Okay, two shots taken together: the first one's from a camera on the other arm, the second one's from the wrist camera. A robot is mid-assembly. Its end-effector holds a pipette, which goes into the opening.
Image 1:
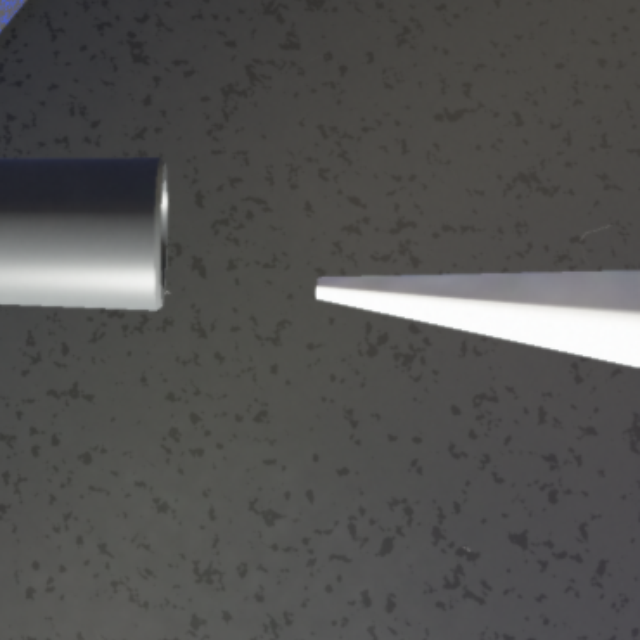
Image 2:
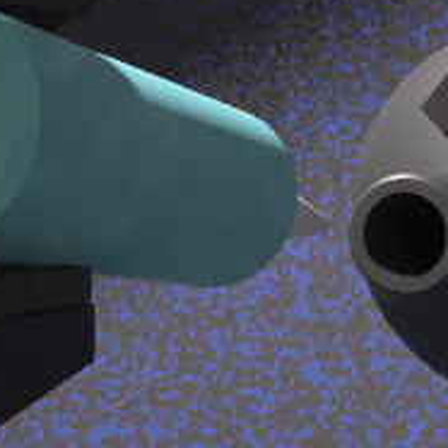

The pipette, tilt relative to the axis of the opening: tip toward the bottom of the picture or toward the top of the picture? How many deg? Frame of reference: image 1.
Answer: 4 deg up

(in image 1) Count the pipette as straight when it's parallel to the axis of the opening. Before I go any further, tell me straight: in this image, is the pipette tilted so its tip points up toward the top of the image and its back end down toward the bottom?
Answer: Yes

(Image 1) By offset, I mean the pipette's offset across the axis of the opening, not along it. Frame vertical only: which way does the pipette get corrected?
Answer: Toward the top

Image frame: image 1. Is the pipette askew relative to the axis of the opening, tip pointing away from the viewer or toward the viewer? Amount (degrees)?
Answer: 7 deg away

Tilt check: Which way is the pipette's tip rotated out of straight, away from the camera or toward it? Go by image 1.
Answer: The tip is rotated 7° away from the camera.

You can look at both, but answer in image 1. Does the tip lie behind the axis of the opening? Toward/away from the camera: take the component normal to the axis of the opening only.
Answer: Yes
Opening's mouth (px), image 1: [164, 234]
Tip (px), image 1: [317, 287]
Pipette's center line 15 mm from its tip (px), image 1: [537, 308]
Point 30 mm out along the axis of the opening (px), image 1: [594, 241]
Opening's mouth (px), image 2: [404, 235]
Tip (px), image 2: [321, 225]
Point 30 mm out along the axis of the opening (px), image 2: [293, 252]
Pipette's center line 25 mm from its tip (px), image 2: [226, 200]
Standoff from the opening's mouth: 1.17 cm
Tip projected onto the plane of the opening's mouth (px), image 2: [363, 220]
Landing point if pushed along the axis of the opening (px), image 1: [164, 282]

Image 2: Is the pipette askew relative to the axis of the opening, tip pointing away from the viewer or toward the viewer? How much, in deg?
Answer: 4 deg away

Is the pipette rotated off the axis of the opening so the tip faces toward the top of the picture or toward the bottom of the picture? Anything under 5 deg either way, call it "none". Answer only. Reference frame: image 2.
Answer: Down
